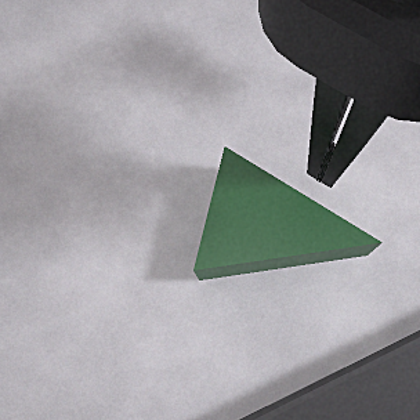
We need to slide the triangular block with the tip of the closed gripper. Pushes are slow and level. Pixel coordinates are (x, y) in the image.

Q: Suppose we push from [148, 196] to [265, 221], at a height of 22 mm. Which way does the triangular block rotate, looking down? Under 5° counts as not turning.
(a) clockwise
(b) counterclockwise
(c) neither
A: c
